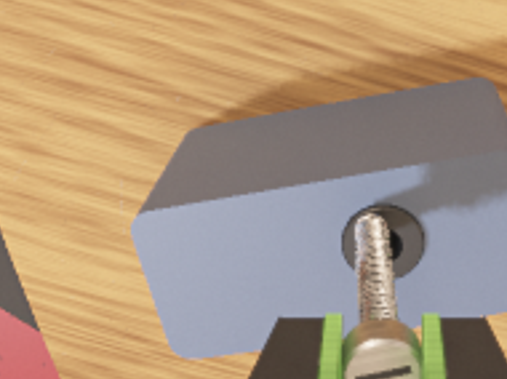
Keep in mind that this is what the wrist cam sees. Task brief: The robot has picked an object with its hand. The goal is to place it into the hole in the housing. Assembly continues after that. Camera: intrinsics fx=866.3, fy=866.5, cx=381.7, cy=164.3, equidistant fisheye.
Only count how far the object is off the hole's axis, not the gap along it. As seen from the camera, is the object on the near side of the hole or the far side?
near
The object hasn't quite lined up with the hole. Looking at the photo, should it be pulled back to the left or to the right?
It should be pulled back to the right.
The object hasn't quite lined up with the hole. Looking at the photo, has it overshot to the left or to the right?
It has overshot to the left.
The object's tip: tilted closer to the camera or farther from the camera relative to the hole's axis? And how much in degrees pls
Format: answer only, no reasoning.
1° closer
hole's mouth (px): (383,245)
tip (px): (371,228)
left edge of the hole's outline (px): (363,245)
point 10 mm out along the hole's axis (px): (383,272)
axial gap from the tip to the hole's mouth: 2.3 mm
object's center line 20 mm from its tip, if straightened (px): (369,283)
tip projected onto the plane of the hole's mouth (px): (371,222)
